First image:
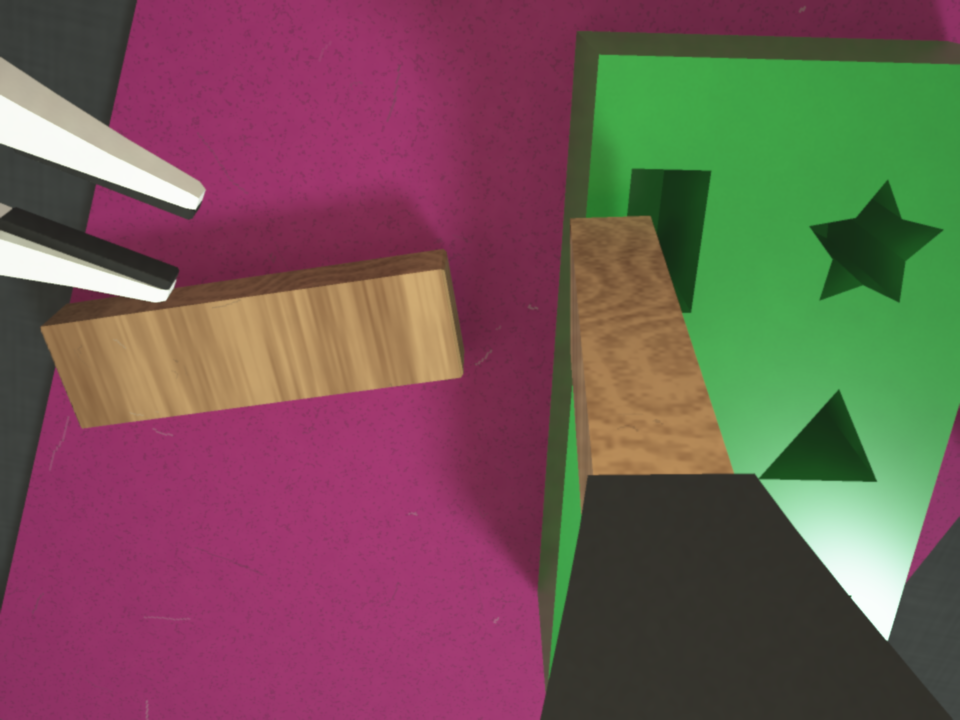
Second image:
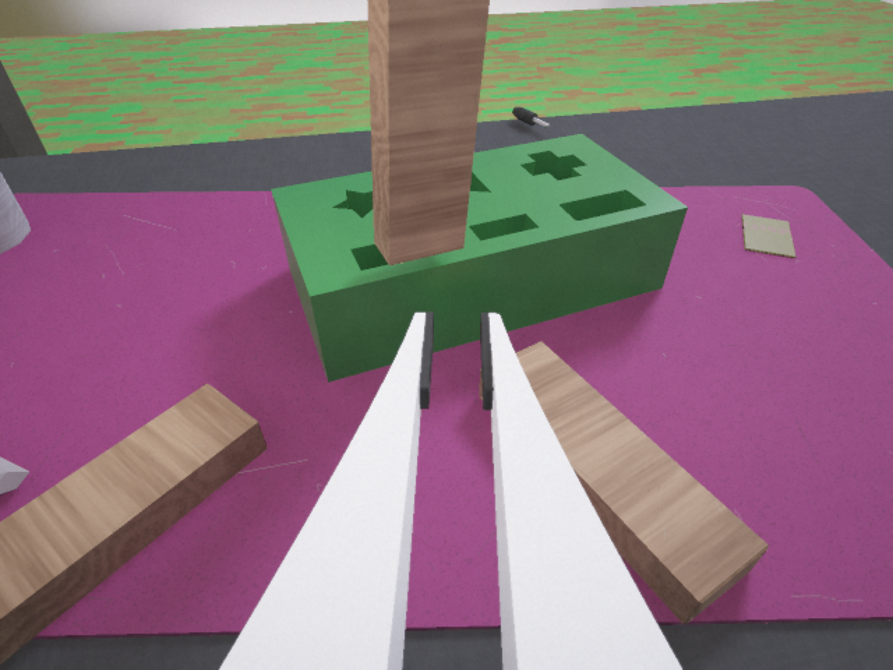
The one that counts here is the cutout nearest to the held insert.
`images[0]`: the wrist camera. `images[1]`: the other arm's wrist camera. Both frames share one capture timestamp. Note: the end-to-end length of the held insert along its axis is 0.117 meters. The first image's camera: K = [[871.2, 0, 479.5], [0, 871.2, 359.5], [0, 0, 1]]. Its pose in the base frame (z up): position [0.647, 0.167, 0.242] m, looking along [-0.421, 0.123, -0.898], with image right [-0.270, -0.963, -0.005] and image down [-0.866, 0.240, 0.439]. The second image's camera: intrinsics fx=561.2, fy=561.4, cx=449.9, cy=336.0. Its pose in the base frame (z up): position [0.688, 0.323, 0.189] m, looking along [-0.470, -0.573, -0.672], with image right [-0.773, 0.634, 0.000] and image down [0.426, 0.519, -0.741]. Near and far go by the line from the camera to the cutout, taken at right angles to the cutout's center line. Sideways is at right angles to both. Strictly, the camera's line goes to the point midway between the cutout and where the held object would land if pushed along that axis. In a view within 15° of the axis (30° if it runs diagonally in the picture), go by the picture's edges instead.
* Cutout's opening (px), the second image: [393, 251]
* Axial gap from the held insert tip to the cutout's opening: 8.2 mm
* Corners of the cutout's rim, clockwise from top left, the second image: [350, 249], [422, 233], [436, 253], [361, 270]
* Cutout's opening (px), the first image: [662, 243]

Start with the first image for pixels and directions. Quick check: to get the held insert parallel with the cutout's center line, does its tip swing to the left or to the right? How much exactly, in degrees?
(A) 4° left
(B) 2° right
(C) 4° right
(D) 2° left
A

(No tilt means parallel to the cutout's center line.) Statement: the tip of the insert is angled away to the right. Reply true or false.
true
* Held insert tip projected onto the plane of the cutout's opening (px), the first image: [604, 274]
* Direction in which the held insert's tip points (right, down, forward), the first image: [0.06, -0.49, 0.87]

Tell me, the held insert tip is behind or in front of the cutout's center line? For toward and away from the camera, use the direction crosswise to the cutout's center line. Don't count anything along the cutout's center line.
Behind

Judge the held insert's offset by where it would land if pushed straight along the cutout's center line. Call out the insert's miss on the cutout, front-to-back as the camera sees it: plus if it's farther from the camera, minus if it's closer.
+0.9 mm

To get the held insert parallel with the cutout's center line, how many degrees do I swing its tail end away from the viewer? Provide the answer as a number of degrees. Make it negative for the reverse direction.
-1
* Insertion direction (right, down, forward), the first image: [0.01, -0.44, 0.90]
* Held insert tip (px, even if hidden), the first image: [608, 287]
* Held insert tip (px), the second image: [419, 246]
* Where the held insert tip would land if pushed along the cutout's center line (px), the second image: [419, 262]
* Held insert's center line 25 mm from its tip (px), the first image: [617, 338]

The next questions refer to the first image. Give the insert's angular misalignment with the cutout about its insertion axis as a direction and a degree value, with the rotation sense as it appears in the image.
anticlockwise 4 deg

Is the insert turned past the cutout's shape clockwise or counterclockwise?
counterclockwise
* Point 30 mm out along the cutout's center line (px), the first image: [690, 291]
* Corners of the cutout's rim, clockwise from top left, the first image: [631, 168], [711, 170], [691, 313], [617, 311]
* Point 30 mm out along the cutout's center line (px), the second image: [388, 189]

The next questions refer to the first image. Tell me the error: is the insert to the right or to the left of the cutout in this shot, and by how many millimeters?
To the left, 15.0 millimeters

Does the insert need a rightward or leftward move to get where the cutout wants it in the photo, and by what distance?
Rightward, 15.0 mm
